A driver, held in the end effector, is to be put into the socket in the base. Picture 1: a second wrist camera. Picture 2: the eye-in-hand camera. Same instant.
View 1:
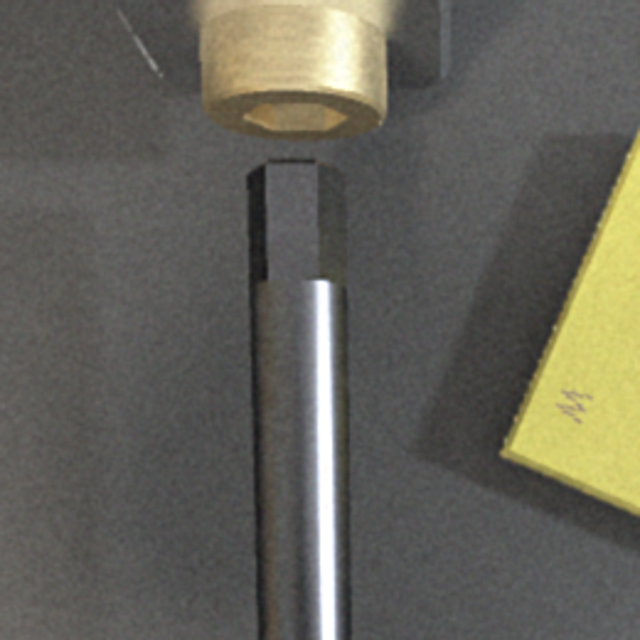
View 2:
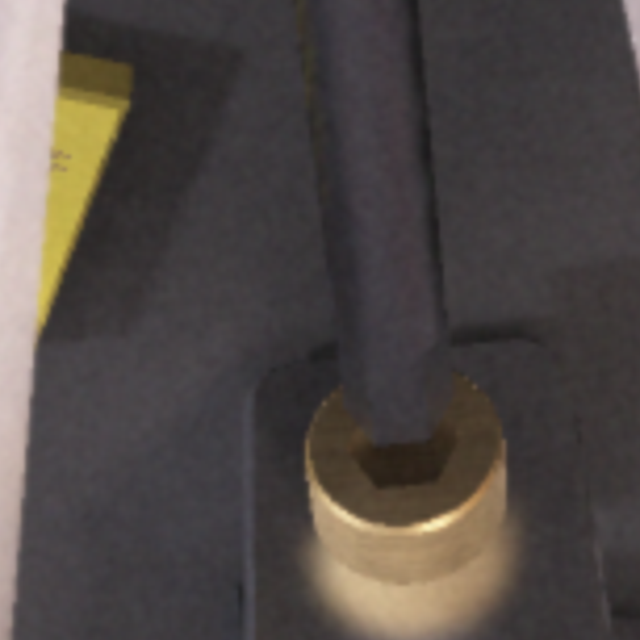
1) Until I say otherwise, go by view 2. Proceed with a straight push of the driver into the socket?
Yes. It's lined up and straight, so guide it straight in.
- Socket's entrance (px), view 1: [295, 117]
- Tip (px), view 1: [296, 168]
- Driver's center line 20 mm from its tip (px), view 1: [300, 405]
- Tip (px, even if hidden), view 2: [399, 405]
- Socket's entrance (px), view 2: [403, 441]
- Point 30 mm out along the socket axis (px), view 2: [373, 164]
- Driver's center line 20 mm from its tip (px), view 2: [379, 222]
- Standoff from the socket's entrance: 4.2 mm
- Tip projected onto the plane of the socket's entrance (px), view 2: [403, 441]
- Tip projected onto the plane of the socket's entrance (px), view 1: [295, 117]
